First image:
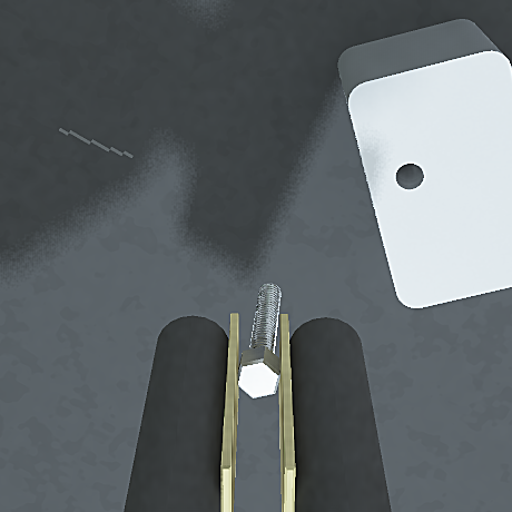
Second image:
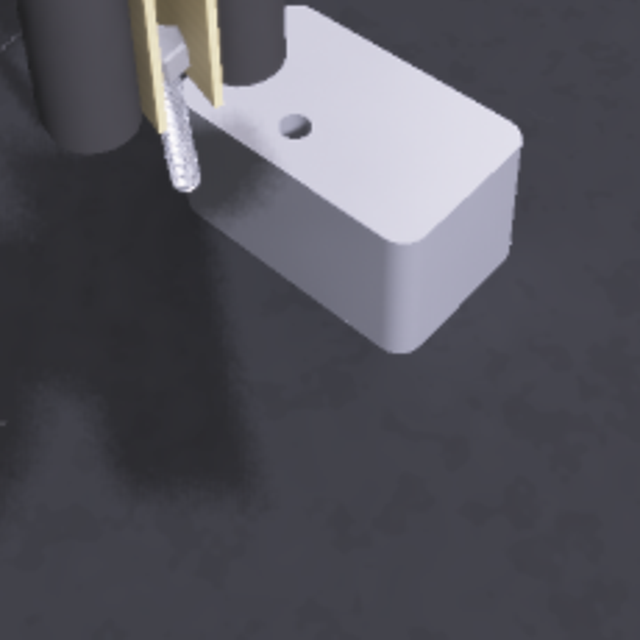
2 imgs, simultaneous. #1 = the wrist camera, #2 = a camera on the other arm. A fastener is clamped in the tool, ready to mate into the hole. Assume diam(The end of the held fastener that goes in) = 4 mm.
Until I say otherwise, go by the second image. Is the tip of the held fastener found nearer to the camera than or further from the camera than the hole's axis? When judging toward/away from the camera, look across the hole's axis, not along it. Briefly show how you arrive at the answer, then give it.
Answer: The second image: tip at (186, 180), hole at (294, 126)
The first image: tip at (270, 292), hole at (409, 176)
Let g be the gap along the axis, d the offset away from the second image's camera, and s the offset to the right in the second image
s ≈ -16.0 mm
In the second image it looks -6.9 mm out along the axis: 0.69 g + 0.72 d + 0.04 s = -6.9
In the first image it looks 10.7 mm out along the axis: 0.41 g - 0.58 d + 0.71 s = 10.7
Solving: g = 17.6 mm, d = -25.6 mm
So: Nearer

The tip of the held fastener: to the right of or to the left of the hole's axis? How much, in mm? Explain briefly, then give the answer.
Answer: Tip at (186, 180), hole at (294, 126)
Gap along the axis ≈ 17.7 mm
Pushed straight in, it lands at (194, 265)
Its miss has a component of 108.3 px to the left
Scale that way ≈ 6.77 px/mm
Offset = 108.3 / 6.77 = 16.0 mm
So: 16.0 mm left

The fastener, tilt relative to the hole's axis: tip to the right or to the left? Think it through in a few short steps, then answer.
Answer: Tip at (186, 180)
20 mm back along its center line: (164, 77)
If it were straight, that would be at (175, 71)
The difference has a component of 10.5 px to the left
At about 8.04 px/mm, that's 10.5 / 8.04 = 1.3 mm
Its back end leans asin(1.3 / 20) = 4° that way, so its tip points to the right
So: Right

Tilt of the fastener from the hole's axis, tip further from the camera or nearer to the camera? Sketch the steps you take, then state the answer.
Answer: If it were straight, the fastener would be seen about 42° from end-on
It's seen about 40° from end-on
Its back end leans 42 - 40 = 2° nearer to the camera, so its tip points further from the camera
So: Further
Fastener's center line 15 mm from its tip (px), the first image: (263, 339)
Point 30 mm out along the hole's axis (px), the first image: (437, 249)
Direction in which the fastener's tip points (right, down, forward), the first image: [0.09, -0.30, 0.95]
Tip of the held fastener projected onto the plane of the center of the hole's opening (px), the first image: (269, 246)

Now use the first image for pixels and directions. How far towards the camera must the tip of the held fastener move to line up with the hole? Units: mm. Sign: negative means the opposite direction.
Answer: 9.6
